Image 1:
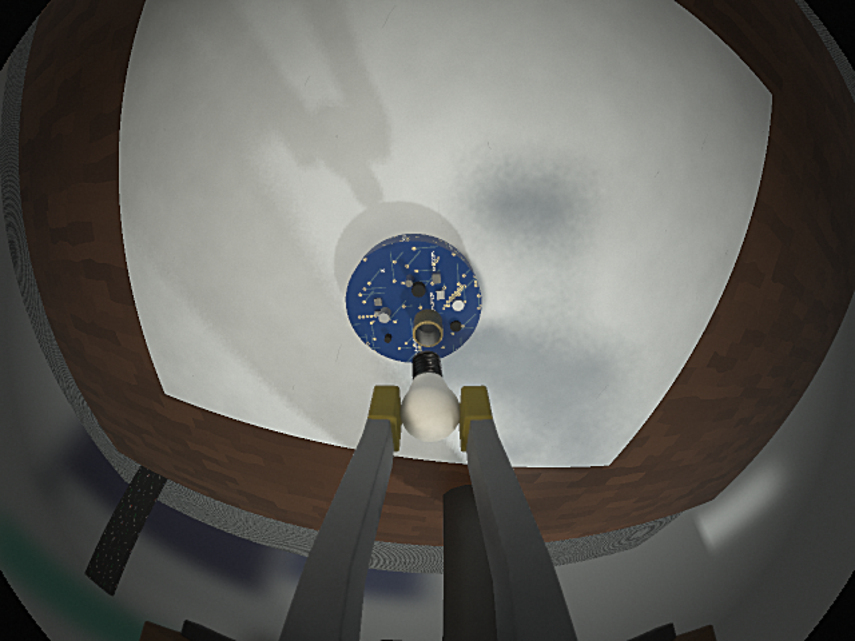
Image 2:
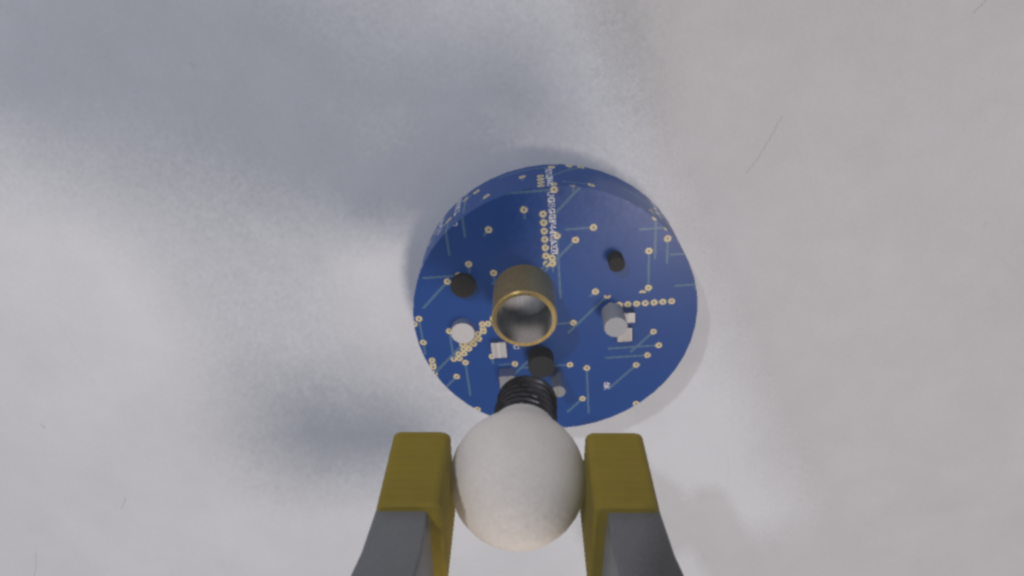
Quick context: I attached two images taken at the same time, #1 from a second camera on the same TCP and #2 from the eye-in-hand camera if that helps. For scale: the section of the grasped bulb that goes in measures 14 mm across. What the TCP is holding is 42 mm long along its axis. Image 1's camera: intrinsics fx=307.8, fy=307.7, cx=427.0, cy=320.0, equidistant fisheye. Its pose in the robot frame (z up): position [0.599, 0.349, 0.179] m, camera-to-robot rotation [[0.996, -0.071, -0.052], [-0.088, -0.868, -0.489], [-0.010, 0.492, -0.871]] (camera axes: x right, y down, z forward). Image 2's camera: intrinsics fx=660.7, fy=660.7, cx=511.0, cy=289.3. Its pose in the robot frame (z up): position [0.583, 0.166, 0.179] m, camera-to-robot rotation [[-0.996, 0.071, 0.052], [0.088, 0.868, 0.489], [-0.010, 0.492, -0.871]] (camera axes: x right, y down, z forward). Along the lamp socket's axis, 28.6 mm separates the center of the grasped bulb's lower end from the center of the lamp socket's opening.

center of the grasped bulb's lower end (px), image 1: [426, 359]
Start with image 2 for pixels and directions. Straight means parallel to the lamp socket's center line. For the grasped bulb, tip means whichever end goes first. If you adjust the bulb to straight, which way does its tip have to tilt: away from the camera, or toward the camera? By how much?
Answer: Toward the camera, 11 degrees
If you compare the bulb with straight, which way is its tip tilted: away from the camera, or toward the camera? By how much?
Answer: Away from the camera, 11 degrees
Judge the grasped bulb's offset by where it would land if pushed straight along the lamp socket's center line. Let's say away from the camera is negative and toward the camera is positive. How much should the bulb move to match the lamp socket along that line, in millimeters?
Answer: +4 mm
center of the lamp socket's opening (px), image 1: [427, 334]
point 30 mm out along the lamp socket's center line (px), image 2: [525, 391]
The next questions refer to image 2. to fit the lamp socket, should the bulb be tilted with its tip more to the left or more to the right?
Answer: left
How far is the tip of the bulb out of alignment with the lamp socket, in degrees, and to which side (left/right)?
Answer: 4 degrees, right
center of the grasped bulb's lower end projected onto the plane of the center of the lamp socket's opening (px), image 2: [526, 332]
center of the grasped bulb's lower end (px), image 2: [527, 401]
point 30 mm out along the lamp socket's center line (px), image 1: [427, 367]
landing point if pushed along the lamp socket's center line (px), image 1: [426, 329]
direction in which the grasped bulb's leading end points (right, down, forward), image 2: [0.08, -0.32, 0.94]
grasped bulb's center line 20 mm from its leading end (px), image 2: [521, 449]
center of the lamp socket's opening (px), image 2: [524, 319]
